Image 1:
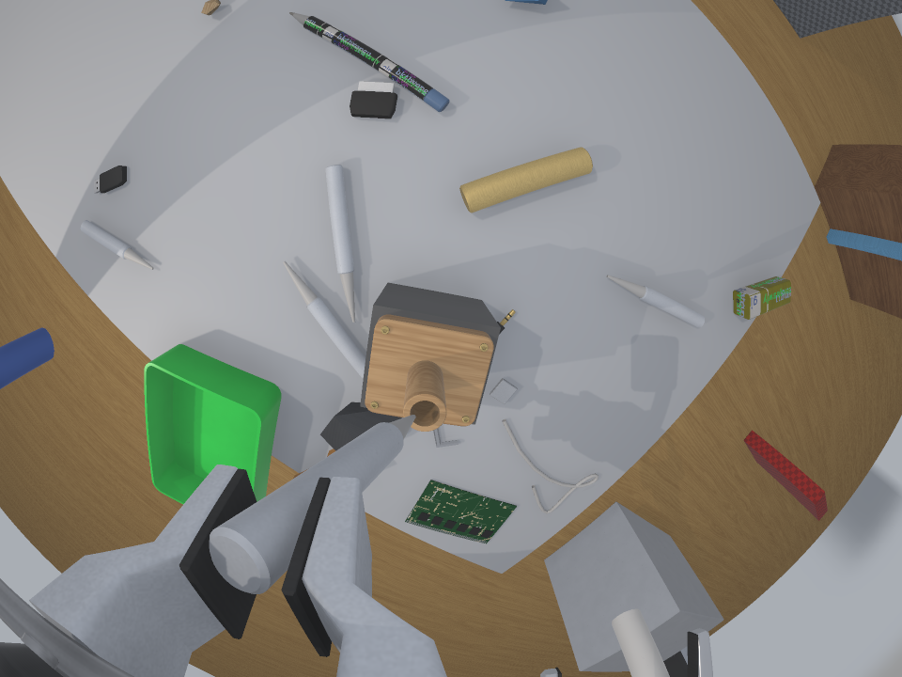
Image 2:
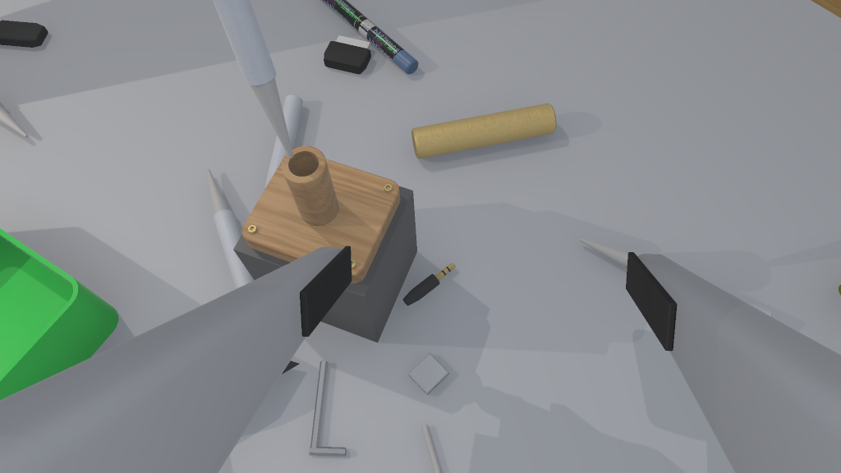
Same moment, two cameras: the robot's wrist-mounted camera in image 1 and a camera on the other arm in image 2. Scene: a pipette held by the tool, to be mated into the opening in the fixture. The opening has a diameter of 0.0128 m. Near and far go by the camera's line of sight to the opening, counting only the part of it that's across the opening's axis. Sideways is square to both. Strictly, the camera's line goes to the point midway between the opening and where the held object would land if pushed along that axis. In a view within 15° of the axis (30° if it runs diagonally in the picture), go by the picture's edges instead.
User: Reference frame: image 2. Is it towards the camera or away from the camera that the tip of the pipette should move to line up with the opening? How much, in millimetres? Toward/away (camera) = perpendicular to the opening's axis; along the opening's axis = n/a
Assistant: 3.0 mm towards

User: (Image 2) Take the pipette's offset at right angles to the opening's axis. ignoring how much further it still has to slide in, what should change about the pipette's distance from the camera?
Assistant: make it closer

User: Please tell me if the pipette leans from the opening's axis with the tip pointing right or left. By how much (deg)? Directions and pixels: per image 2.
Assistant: 0.5° right

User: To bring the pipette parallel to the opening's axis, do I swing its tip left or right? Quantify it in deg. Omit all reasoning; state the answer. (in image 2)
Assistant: 0.5° left

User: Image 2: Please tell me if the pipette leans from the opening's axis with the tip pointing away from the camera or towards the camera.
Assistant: Towards

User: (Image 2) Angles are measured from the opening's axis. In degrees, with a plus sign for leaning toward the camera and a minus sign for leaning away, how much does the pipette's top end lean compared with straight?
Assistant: -21.6°
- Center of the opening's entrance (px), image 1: (424, 413)
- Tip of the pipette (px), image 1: (413, 416)
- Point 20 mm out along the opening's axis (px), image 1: (424, 440)
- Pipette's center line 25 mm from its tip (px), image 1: (396, 431)
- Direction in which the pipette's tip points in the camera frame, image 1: [0.14, -0.01, 0.99]
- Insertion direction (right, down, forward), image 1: [-0.06, -0.32, 0.94]
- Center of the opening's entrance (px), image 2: (303, 163)
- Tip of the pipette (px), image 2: (291, 156)
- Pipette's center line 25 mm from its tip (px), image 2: (271, 104)
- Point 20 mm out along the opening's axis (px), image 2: (293, 134)
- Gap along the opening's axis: 3.3 mm
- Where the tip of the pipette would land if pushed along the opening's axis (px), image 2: (292, 161)
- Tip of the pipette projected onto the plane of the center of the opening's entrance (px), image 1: (413, 412)
